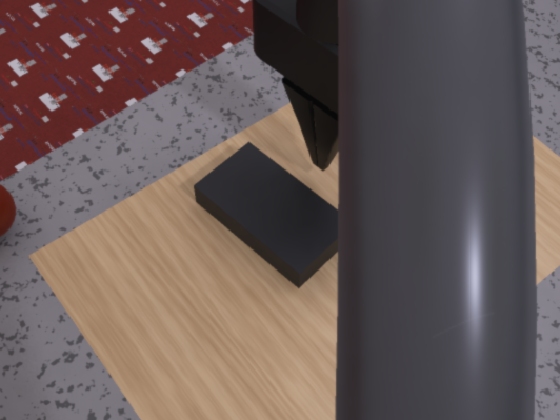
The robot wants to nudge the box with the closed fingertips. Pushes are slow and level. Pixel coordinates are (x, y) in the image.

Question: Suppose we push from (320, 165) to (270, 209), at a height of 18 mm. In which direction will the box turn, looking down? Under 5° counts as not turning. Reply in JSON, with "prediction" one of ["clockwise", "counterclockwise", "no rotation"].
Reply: {"prediction": "no rotation"}
